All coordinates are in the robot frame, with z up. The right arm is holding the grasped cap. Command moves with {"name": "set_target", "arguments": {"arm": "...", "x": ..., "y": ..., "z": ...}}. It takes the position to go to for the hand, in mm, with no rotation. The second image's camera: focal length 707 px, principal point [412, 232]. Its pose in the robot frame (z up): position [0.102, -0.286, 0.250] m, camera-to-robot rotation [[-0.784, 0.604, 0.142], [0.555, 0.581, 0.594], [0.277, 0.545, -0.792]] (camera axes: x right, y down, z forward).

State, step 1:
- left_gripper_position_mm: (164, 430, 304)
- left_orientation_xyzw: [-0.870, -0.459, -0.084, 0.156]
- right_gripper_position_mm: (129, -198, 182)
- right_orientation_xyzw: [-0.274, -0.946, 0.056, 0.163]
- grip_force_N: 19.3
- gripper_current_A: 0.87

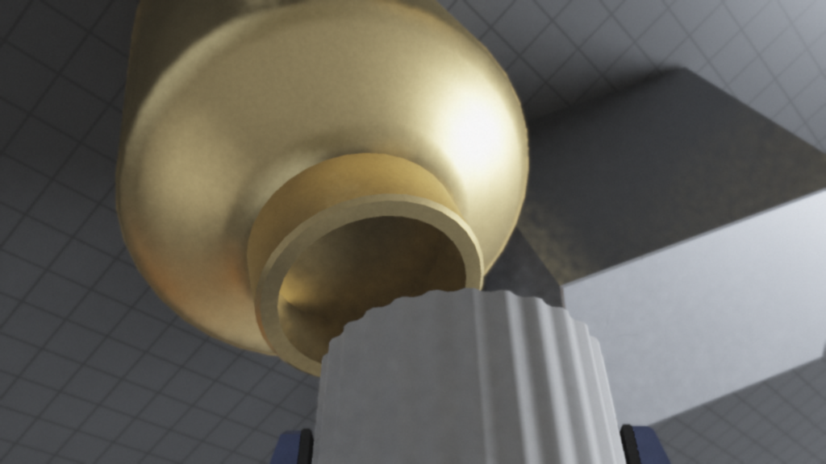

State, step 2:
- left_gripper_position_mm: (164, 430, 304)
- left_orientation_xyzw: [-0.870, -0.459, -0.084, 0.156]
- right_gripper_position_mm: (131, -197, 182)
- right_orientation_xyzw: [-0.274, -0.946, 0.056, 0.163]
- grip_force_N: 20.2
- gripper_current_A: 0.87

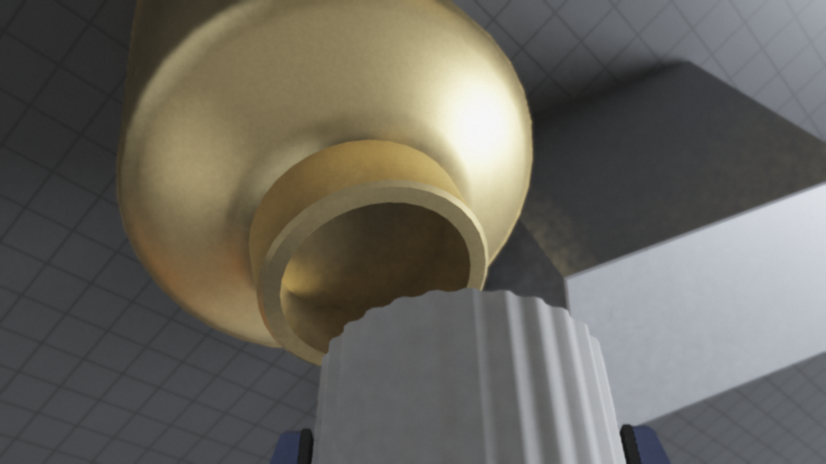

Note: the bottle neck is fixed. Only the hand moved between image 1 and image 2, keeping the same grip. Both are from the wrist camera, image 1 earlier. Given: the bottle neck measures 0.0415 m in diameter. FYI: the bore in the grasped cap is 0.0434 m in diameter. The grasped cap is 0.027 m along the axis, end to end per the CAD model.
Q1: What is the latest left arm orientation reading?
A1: [-0.870, -0.459, -0.084, 0.156]

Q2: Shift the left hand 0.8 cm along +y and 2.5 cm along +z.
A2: {"name": "set_target", "arguments": {"arm": "left", "x": 164, "y": 438, "z": 329}}
